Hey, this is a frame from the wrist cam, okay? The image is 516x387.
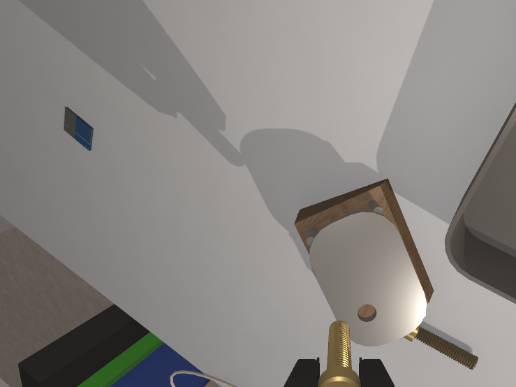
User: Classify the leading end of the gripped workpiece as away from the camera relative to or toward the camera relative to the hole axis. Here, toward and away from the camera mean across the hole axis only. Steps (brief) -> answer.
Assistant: Leading end at (339, 329), hole at (367, 313)
Gap along the axis ≈ 27.6 mm
Pushed straight in, it lands at (337, 304)
Its miss has a component of 13.0 px toward the camera
Scale that way ≈ 1.69 px/mm
Offset = 13.0 / 1.69 = 7.7 mm
Final answer: toward
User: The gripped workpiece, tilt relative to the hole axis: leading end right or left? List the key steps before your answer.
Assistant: Leading end at (339, 329)
30 mm back along its center line: (339, 365)
If it were straight, that would be at (341, 366)
The difference has a component of 2.4 px left
At about 2.54 px/mm, that's 2.4 / 2.54 = 0.9 mm
Its back end leans asin(0.9 / 30) = 2° that way, so its leading end points right
Final answer: right
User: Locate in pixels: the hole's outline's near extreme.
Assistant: (365, 304)
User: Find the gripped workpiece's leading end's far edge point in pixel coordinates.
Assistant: (340, 338)
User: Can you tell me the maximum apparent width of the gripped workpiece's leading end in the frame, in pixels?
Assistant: 20 px
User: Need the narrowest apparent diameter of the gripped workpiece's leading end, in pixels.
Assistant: 19 px
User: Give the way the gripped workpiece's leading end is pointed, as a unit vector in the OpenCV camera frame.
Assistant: [0.00, -0.23, 0.97]
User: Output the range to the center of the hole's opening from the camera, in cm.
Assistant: 21.1 cm
